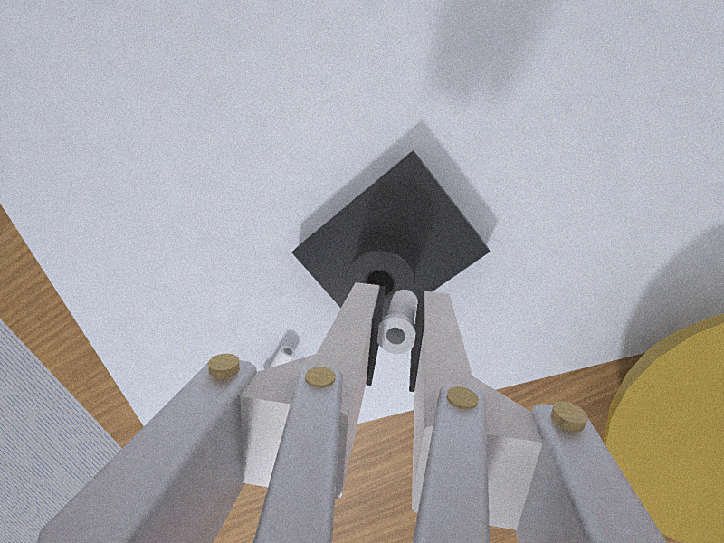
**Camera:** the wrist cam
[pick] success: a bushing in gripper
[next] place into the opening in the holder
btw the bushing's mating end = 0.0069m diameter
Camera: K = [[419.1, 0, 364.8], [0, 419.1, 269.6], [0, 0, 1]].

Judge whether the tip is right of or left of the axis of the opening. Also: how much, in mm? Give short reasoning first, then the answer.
Tip at (404, 301), opening at (379, 284)
Gap along the axis ≈ 21.5 mm
Pushed straight in, it lands at (407, 274)
Its miss has a component of 25.5 px right
Scale that way ≈ 3.1 px/mm
Offset = 25.5 / 3.1 = 8.2 mm
Final answer: Right, 8.2 mm

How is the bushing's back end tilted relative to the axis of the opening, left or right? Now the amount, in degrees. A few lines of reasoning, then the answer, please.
Tip at (404, 301)
20 mm back along its center line: (395, 335)
If it were straight, that would be at (401, 336)
The difference has a component of 5.6 px left
At about 4.4 px/mm, that's 5.6 / 4.4 = 1.3 mm
Its back end leans asin(1.3 / 20) = 4° that way, so its tip points right
Final answer: Left, 4°

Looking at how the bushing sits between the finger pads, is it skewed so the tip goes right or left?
Right

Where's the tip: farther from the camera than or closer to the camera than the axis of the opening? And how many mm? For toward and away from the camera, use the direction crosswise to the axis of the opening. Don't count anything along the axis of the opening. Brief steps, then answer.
Tip at (404, 301), opening at (379, 284)
Gap along the axis ≈ 21.5 mm
Pushed straight in, it lands at (407, 274)
Its miss has a component of 14.8 px closer to the camera
Scale that way ≈ 2.89 px/mm
Offset = 14.8 / 2.89 = 5.1 mm
Final answer: Closer, 5.1 mm
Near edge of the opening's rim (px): (381, 271)
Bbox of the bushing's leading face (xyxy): [392, 289, 417, 312]
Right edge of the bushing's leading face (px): (417, 304)
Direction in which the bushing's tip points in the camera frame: [0.19, -0.32, 0.93]
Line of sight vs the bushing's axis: 24°
